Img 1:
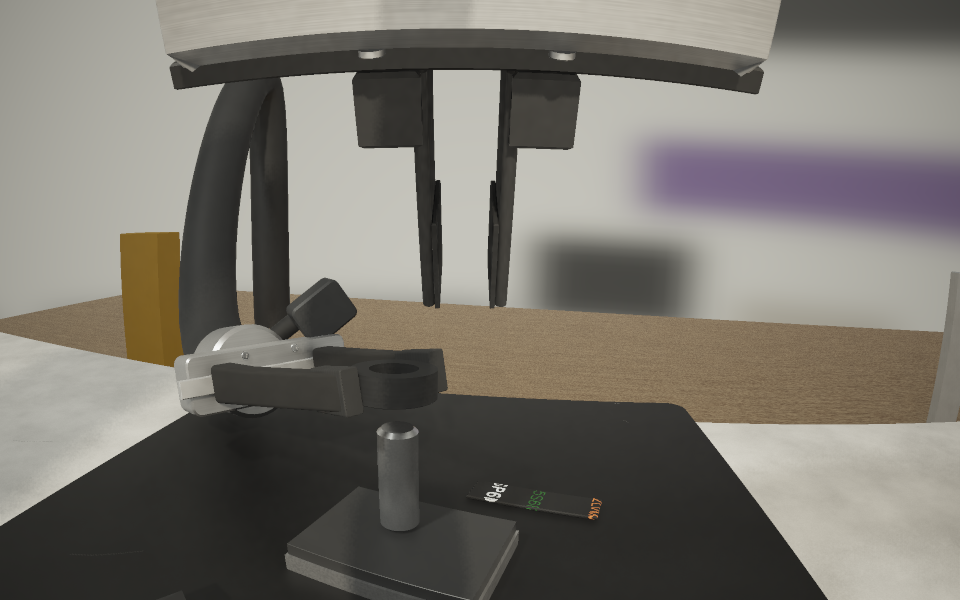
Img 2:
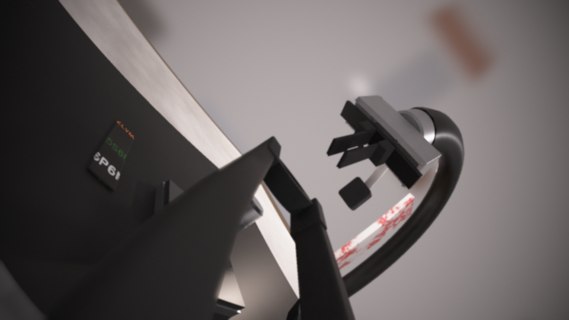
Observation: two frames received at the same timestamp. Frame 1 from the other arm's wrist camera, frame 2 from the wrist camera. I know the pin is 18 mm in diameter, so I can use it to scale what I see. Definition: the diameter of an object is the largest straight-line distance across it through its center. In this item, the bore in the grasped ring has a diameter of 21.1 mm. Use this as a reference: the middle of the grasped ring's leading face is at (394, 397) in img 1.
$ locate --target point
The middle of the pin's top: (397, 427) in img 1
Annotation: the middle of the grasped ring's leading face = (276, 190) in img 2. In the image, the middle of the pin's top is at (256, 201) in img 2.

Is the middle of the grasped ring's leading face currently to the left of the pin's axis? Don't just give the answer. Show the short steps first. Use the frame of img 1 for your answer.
Leading end at (394, 397), pin at (397, 427)
Gap along the axis ≈ 13.4 mm
Pushed straight on, it lands at (394, 426)
Its miss has a component of 2.9 px to the left
Scale that way ≈ 2.34 px/mm
Offset = 2.9 / 2.34 = 1.2 mm
Answer: Yes
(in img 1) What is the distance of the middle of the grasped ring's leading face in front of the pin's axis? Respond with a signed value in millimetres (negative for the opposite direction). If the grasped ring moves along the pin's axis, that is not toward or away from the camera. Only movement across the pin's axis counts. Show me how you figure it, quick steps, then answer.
Img 1: leading end at (394, 397), pin at (397, 427)
Img 2: leading end at (276, 190), pin at (256, 201)
Let g be the gap along the axis, d the offset away from img 1's camera, and s the offset to the right in img 1
s ≈ -1.3 mm
In img 1 it looks 12.6 mm out along the axis: 0.93 g + 0.38 d = 12.6
In img 2 it looks 13.1 mm out along the axis: 0.98 g - 0.17 d + 0.06 s = 13.1
Solving: g = 13.5 mm, d = 0.2 mm
Answer: -0.2
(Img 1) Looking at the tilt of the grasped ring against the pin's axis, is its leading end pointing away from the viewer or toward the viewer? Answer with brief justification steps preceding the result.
Leading end at (394, 397)
10 mm back along its center line: (393, 374)
If it were straight, that would be at (393, 374)
The difference has a component of 0.4 px away from the viewer
At about 0.69 px/mm, that's 0.4 / 0.69 = 0.6 mm
Its tail end leans asin(0.6 / 10) = 3° that way, so its leading end points toward the viewer
Answer: Toward
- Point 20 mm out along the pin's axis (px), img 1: (396, 382)
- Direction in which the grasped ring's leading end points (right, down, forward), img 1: [-0.03, 1.00, 0.09]
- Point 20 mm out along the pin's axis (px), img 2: (284, 182)
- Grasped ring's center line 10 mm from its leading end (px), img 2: (289, 180)
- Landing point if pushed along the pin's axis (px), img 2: (257, 203)
